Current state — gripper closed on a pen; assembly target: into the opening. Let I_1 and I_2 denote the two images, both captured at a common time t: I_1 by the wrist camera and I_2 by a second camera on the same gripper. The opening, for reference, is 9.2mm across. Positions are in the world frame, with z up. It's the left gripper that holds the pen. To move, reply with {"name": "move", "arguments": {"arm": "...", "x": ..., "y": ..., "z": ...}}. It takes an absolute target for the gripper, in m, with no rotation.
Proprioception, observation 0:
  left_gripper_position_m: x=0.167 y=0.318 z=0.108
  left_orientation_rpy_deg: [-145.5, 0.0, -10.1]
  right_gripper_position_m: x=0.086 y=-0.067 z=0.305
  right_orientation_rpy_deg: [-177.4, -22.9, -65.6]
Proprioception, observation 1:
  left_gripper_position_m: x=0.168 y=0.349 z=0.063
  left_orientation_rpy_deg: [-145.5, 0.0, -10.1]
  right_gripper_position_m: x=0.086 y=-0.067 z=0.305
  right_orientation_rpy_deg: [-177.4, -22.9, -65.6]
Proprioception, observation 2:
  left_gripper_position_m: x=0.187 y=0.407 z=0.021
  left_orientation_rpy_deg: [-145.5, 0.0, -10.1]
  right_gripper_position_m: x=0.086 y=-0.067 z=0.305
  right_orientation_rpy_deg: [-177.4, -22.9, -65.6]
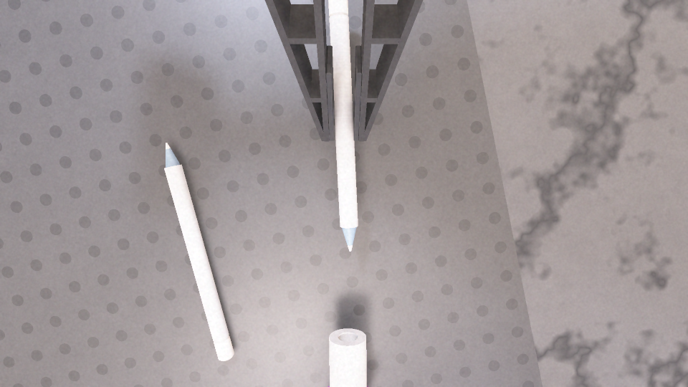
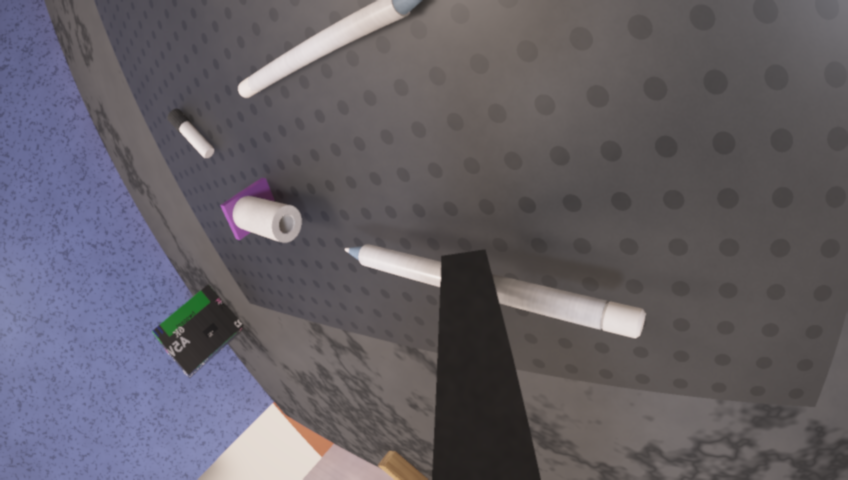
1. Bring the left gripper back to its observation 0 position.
{"name": "move", "arguments": {"arm": "left", "x": 0.167, "y": 0.318, "z": 0.108}}
